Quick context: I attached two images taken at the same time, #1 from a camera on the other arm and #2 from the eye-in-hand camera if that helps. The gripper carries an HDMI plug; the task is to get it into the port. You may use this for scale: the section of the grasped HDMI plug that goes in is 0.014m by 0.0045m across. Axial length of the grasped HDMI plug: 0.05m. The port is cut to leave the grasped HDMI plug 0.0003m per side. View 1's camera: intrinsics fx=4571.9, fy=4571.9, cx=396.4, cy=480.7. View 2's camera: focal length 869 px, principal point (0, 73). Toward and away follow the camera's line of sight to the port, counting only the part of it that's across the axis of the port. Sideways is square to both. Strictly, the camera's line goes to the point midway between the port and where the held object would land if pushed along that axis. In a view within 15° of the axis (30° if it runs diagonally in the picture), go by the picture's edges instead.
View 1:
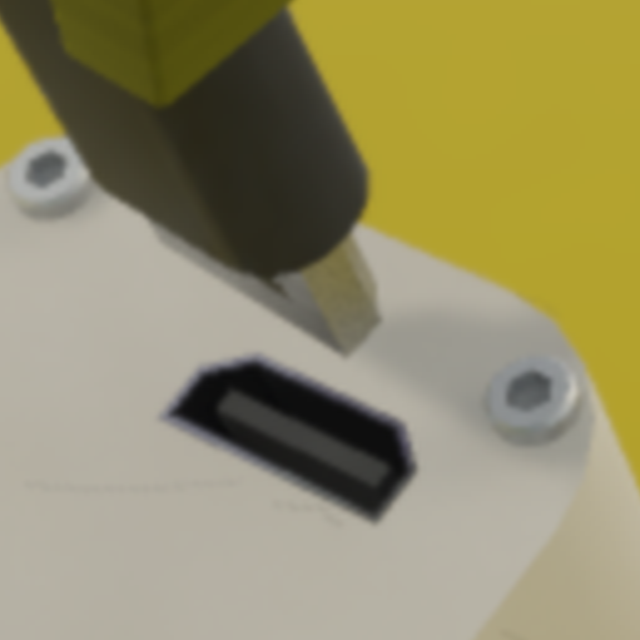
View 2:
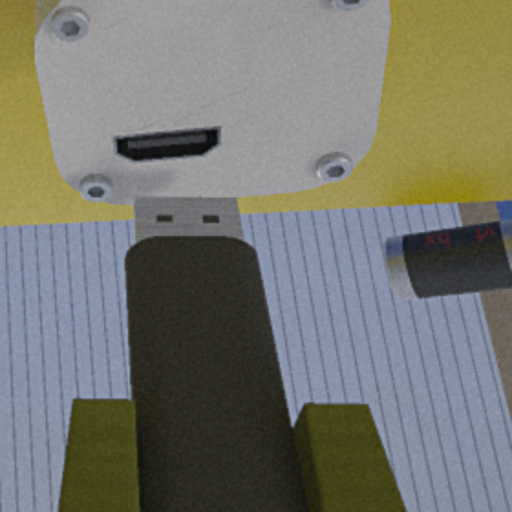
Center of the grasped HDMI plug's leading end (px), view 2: (183, 206)
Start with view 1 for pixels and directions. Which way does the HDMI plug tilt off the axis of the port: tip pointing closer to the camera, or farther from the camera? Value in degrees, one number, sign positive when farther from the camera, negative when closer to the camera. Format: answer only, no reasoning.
2
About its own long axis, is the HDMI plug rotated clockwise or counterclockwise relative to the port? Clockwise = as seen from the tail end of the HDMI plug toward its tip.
Clockwise
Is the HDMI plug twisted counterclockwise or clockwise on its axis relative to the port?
Clockwise
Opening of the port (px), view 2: (167, 145)
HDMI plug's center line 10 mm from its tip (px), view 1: (222, 161)
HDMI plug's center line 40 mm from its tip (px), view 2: (218, 489)
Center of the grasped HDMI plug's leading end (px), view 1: (282, 272)
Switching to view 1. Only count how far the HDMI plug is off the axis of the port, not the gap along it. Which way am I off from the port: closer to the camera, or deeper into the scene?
Deeper into the scene.
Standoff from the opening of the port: 8 mm
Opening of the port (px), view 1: (298, 429)
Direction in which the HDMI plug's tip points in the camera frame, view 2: [0.07, -0.62, 0.78]
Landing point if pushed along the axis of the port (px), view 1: (327, 360)
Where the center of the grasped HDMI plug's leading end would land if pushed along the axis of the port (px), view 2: (177, 165)
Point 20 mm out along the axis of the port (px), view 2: (183, 256)
